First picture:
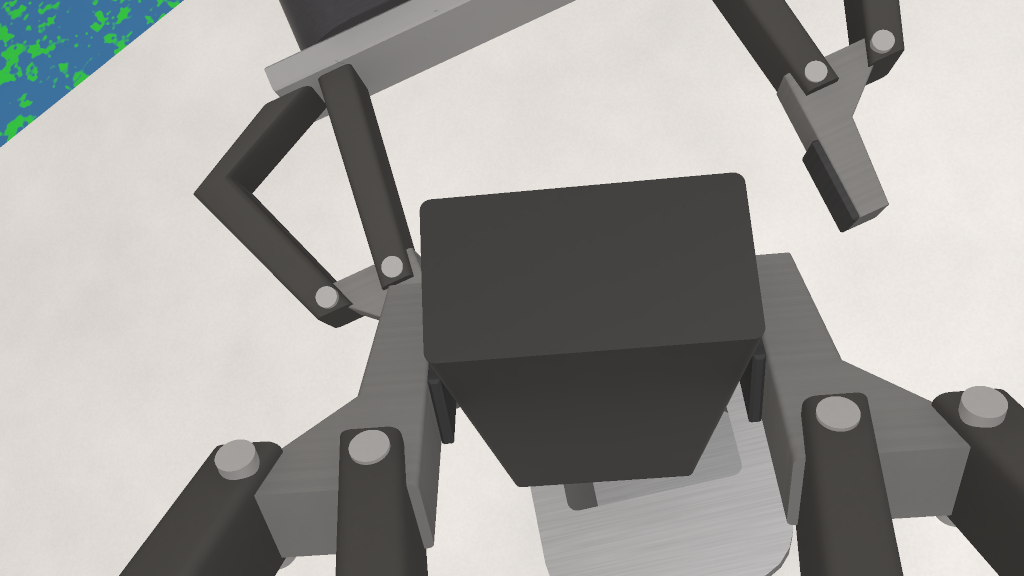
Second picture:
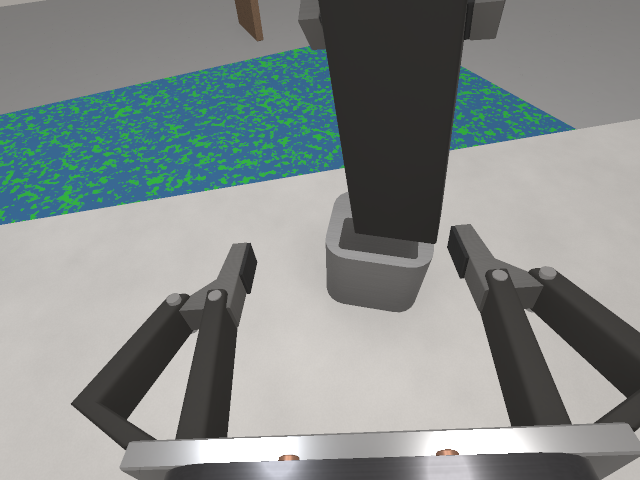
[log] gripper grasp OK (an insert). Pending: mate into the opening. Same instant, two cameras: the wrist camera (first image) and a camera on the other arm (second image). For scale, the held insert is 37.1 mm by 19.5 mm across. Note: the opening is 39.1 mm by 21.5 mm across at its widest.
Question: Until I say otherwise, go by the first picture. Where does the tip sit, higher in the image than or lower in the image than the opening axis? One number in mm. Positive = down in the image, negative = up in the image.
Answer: -0.5

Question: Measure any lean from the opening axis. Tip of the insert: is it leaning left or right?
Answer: Left.

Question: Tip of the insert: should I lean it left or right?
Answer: Right.

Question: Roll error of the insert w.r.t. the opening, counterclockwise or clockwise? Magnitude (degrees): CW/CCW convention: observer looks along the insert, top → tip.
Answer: 7.8° clockwise

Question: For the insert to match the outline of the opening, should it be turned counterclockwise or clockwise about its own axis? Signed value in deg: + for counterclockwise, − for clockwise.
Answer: 7.8

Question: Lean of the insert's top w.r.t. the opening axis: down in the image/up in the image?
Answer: up

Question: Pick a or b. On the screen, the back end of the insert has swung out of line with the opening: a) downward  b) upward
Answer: b

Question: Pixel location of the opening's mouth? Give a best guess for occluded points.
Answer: (644, 445)

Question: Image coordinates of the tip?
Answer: (600, 434)

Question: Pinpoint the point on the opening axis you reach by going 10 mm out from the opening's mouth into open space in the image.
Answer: (638, 438)

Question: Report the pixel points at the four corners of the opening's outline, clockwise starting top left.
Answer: (549, 418), (718, 377), (744, 473), (569, 512)

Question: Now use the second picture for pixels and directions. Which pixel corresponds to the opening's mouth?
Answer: (379, 237)

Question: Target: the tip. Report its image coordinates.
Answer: (397, 222)

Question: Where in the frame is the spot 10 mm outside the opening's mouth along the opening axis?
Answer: (381, 224)

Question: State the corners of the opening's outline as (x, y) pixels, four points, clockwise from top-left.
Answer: (344, 217), (418, 226), (417, 259), (337, 248)

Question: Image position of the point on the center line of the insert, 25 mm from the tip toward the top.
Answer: (397, 181)

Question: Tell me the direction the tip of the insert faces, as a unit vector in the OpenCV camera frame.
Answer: [0.17, 0.65, 0.74]

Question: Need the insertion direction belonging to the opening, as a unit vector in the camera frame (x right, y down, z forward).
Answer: [0.02, 0.63, 0.77]

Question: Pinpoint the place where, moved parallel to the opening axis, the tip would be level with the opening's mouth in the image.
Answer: (393, 242)

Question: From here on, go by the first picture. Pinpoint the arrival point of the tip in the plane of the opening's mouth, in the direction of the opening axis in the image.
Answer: (610, 443)
